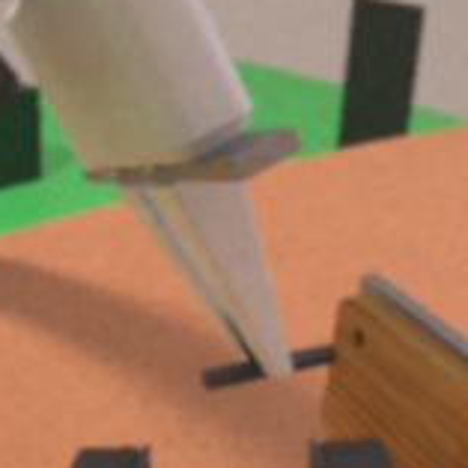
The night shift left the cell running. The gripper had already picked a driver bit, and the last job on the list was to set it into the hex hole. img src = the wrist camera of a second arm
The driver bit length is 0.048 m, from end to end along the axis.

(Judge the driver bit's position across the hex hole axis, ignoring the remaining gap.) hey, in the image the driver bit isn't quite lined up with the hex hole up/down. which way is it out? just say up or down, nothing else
down

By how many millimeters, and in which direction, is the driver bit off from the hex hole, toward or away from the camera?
3 mm away from the camera
